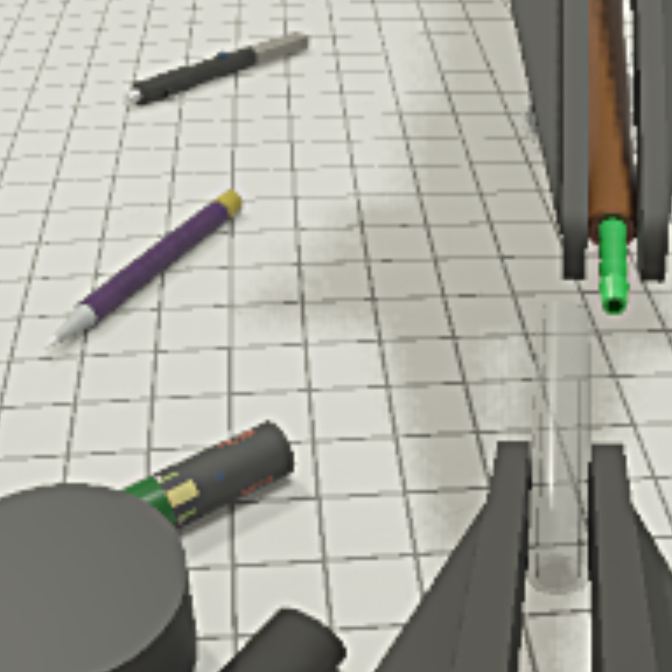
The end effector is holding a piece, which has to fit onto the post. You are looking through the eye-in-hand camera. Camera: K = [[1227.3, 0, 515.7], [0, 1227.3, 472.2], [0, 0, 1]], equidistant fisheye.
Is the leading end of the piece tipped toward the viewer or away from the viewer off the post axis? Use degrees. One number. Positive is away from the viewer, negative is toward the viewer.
0

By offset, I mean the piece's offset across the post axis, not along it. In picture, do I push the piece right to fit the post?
Yes

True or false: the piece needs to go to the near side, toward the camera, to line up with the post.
False

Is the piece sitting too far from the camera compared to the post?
No
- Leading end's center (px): (563, 319)
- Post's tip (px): (614, 305)
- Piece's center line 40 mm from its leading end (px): (558, 531)
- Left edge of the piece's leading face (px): (536, 319)
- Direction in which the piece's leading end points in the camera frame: [0.04, -0.73, 0.68]
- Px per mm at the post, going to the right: 6.6
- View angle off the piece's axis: 40 degrees
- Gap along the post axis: 8.2 mm
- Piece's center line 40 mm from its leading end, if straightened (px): (558, 531)
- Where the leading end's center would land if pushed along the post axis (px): (563, 284)
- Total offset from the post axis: 8.7 mm
